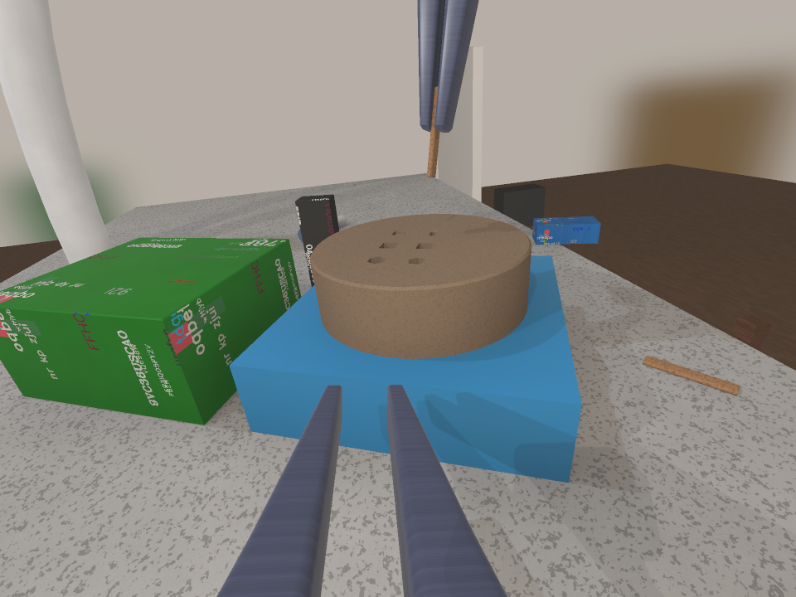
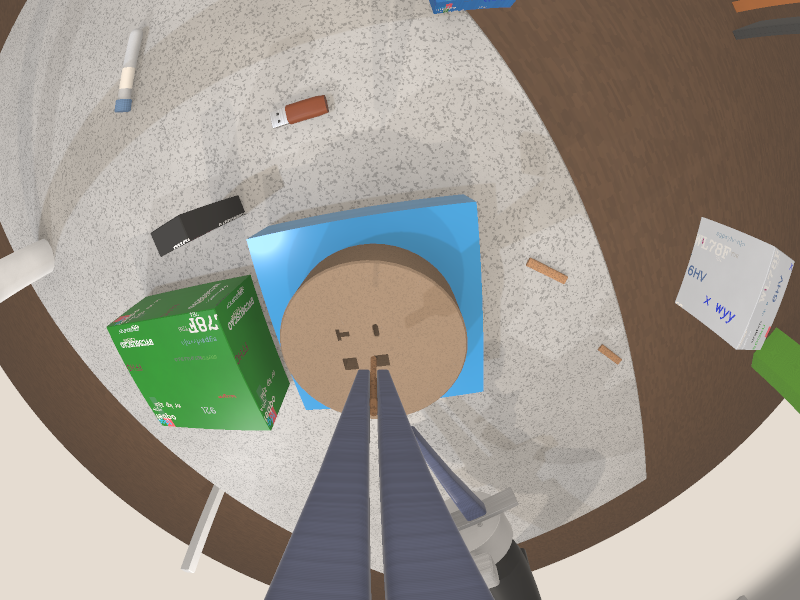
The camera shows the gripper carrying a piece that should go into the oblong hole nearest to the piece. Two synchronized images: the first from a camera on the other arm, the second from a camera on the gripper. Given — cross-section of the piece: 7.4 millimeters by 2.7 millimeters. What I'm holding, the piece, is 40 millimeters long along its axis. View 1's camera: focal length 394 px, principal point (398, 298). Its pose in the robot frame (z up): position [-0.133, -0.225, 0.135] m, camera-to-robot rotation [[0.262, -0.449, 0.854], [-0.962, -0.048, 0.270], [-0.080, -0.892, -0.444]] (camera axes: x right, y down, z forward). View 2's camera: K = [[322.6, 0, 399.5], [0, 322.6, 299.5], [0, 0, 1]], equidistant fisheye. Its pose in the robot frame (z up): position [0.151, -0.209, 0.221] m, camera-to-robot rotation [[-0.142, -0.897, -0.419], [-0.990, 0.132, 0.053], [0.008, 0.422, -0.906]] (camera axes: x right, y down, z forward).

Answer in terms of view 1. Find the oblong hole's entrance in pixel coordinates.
(433, 233)

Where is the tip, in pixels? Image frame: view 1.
(431, 177)

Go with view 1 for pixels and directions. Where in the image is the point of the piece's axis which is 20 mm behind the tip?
(435, 133)

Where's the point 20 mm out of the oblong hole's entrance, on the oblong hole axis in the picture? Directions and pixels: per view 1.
(431, 195)

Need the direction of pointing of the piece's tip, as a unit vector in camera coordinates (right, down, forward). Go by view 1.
[-0.07, 0.96, 0.28]

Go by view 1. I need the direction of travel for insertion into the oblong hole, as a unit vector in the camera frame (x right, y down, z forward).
[0.08, 0.89, 0.44]

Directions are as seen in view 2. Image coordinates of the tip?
(373, 363)

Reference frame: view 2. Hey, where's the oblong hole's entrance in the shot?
(375, 330)

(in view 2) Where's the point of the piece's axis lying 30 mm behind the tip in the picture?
(373, 394)

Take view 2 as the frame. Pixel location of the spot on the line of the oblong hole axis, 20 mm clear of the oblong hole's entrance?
(373, 351)

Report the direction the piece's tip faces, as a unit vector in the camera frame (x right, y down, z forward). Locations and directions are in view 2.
[-0.08, -0.21, 0.97]

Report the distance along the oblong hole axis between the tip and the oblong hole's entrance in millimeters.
29.0 mm

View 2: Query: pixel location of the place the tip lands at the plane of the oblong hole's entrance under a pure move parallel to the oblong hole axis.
(376, 331)

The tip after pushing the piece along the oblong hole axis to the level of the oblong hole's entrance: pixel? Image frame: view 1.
(433, 233)

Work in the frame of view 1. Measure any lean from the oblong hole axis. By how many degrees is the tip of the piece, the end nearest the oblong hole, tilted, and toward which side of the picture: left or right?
8° to the left

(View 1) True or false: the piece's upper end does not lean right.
false

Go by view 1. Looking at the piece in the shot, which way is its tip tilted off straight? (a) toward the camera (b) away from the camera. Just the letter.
a

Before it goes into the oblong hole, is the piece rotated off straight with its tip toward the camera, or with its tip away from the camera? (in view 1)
It's rotated with its tip toward the camera.

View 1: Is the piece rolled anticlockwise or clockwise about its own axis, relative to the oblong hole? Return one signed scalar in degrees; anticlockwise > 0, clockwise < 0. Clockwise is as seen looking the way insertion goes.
-10
